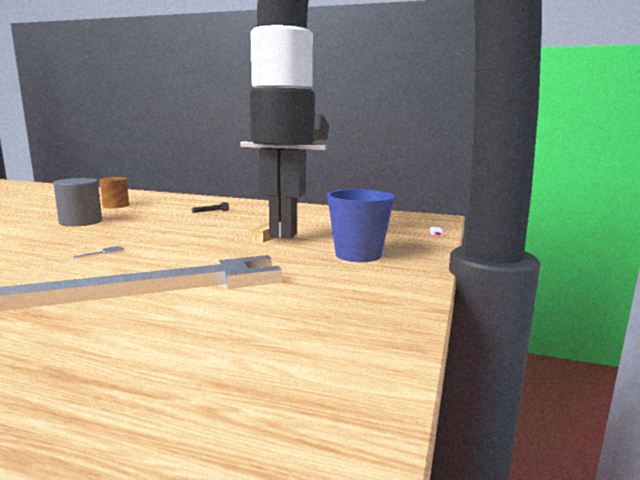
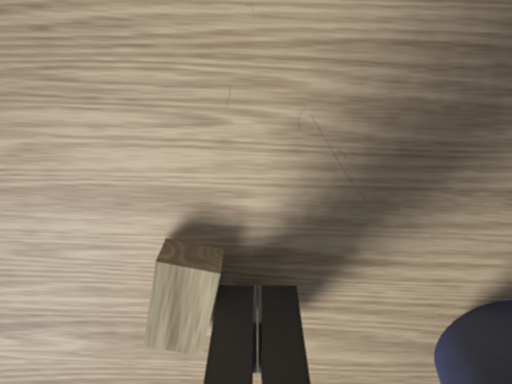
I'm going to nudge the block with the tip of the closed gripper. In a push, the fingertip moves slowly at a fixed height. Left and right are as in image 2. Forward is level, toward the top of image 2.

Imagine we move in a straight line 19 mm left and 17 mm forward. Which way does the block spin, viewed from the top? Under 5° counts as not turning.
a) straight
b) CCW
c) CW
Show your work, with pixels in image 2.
The push goes from (257, 309) to (208, 273).
In image 2, it goes mostly left.
The center of mass is at (183, 297).
The push's line passes above the center of mass.
Pushing left, above the center of mass, turns it counterclockwise.
Answer: b
